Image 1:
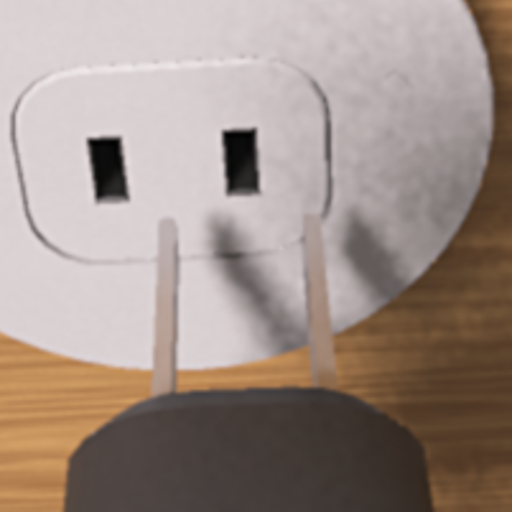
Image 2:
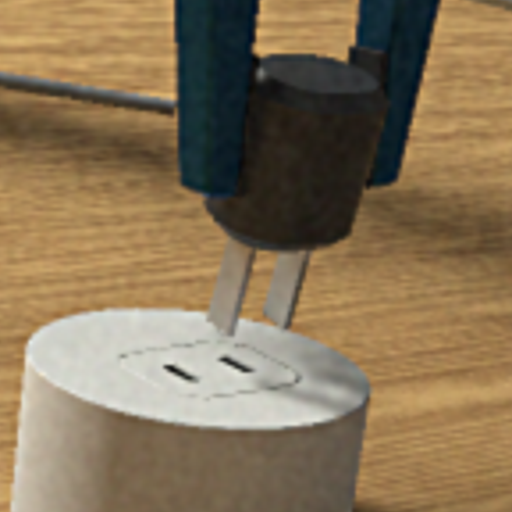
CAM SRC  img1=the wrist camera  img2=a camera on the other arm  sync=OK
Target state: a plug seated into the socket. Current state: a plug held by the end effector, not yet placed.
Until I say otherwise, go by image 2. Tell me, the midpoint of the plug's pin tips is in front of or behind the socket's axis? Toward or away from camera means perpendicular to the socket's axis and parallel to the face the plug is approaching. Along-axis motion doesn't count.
behind
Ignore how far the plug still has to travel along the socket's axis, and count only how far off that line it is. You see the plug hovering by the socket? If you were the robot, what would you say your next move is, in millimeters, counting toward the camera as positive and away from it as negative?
+2.8 mm
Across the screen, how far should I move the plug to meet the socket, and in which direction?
5.6 mm to the left
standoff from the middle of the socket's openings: 7.8 mm
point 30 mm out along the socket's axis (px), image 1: [161, 445]
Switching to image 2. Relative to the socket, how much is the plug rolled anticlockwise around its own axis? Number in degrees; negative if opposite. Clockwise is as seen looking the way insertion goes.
-2
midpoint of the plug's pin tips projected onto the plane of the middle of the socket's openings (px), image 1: [238, 177]
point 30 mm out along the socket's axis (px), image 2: [231, 202]
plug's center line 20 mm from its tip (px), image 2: [276, 223]
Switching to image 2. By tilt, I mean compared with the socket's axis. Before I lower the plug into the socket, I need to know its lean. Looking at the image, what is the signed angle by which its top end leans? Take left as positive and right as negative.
-7°
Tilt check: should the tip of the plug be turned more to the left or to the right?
right
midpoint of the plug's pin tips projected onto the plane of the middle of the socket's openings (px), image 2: [242, 367]
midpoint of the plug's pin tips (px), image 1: [240, 235]
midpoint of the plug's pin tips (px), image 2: [247, 326]
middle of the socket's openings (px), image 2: [210, 368]
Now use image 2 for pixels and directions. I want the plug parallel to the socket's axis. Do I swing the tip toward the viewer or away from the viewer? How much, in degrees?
8 deg toward
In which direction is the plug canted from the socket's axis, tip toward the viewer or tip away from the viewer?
away
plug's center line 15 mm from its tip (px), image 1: [244, 395]
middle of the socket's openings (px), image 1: [174, 166]
